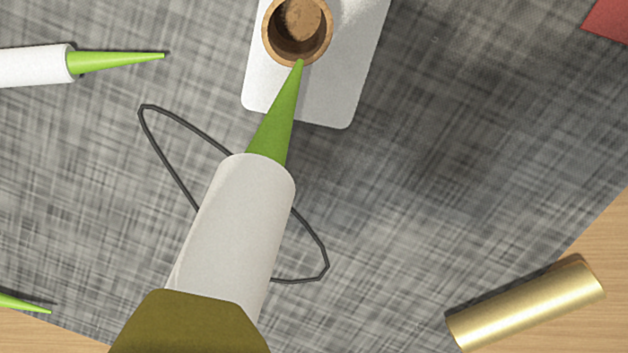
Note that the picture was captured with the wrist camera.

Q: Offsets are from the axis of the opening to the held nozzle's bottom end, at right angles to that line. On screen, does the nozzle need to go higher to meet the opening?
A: Yes
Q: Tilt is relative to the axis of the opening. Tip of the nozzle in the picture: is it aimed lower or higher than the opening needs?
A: higher
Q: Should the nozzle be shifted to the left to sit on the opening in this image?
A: Yes
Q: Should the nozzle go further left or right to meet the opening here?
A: left
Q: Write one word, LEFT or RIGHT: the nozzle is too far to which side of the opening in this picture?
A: RIGHT
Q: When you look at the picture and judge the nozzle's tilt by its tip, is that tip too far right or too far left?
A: The tip is too far right.
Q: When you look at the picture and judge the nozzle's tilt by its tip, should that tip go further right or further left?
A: The tip should go further left.
